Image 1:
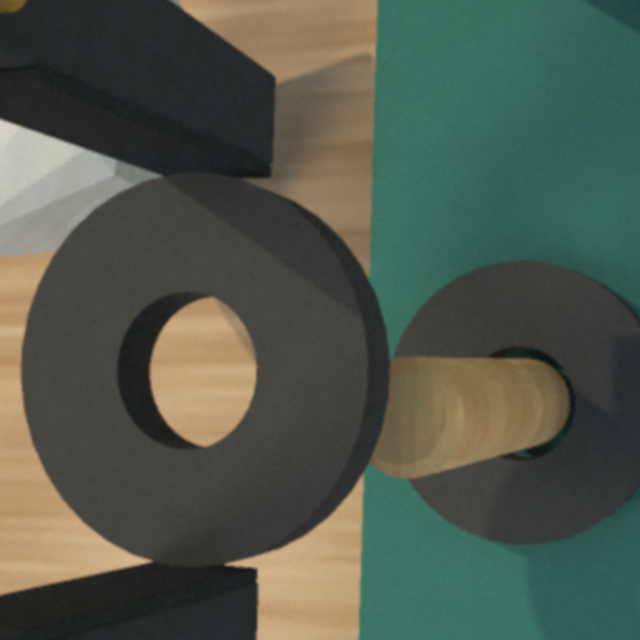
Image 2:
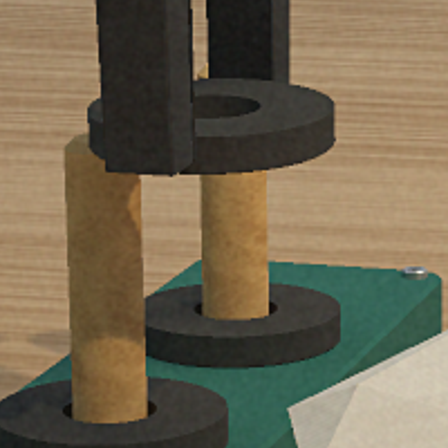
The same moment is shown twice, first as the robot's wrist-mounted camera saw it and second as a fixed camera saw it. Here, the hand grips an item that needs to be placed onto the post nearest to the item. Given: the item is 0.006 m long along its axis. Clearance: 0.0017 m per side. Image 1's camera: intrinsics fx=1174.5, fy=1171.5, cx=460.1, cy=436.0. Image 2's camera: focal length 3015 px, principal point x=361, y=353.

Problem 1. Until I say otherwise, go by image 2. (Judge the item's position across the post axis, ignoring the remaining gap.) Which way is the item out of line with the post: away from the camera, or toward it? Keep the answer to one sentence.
It is out of line toward the camera.

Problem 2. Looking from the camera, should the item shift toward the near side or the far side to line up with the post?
Far side

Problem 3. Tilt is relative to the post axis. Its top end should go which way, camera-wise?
Away from the camera.

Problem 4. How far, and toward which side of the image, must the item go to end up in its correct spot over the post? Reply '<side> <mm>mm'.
left 17.8mm

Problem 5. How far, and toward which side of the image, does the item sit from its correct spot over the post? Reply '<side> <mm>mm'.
right 17.8mm

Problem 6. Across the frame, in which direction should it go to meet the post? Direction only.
left
